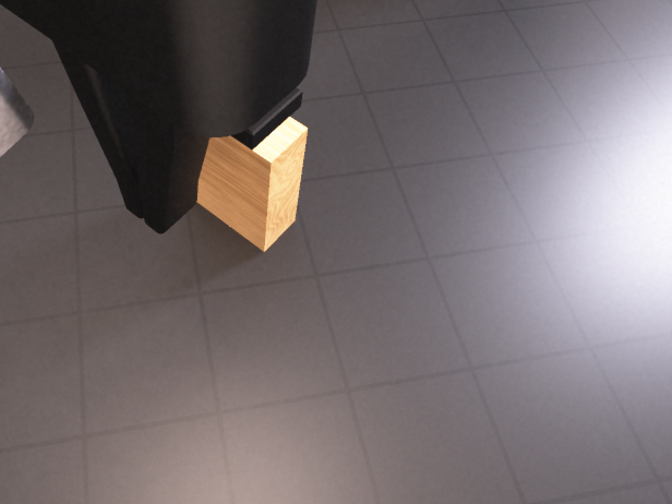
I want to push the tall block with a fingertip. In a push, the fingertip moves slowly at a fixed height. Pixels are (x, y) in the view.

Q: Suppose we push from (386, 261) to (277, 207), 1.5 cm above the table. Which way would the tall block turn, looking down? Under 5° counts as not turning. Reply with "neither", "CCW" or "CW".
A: neither
